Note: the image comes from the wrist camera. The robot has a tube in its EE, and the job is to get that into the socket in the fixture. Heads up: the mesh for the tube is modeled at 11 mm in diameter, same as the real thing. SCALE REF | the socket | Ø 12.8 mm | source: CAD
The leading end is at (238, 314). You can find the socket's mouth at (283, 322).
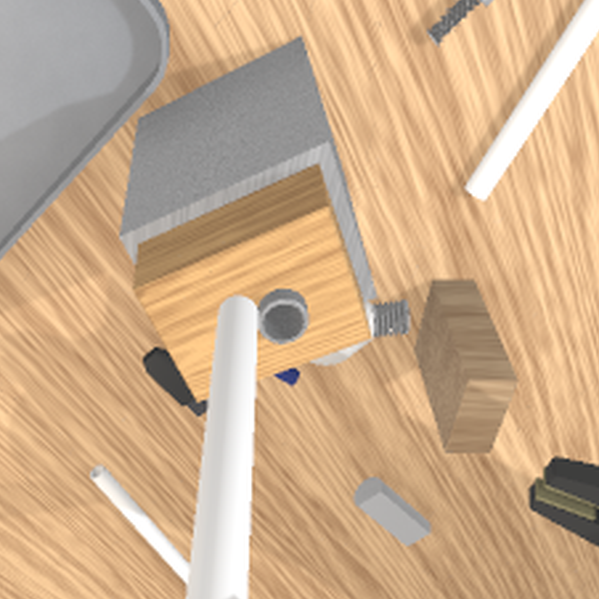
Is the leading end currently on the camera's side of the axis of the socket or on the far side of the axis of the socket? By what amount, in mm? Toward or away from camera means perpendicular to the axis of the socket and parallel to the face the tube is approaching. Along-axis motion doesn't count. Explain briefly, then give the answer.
Leading end at (238, 314), socket at (283, 322)
Gap along the axis ≈ 22.2 mm
Pushed straight in, it lands at (236, 272)
Its miss has a component of 54.8 px towards the camera
Scale that way ≈ 3.0 px/mm
Offset = 54.8 / 3.0 = 18.3 mm
=> 18.3 mm to the camera's side
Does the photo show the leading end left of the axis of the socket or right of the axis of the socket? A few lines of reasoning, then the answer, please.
Leading end at (238, 314), socket at (283, 322)
Gap along the axis ≈ 22.2 mm
Pushed straight in, it lands at (236, 272)
Its miss has a component of 43.0 px left
Scale that way ≈ 3.32 px/mm
Offset = 43.0 / 3.32 = 13.0 mm
=> left
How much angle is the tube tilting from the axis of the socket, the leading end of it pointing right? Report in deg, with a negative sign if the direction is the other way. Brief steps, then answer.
Leading end at (238, 314)
50 mm back along its center line: (230, 421)
If it were straight, that would be at (243, 432)
The difference has a component of 12.0 px left
At about 4.33 px/mm, that's 12.0 / 4.33 = 2.8 mm
Its tail end leans asin(2.8 / 50) = 3° that way, so its leading end points right
=> 3
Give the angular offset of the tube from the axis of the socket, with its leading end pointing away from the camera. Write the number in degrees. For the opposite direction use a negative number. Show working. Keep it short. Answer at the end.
If it were straight, the tube would be seen about 32° from end-on
It's seen about 28° from end-on
Its tail end leans 32 - 28 = 4° towards the camera, so its leading end points away from the camera
=> 4
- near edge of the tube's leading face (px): (236, 295)
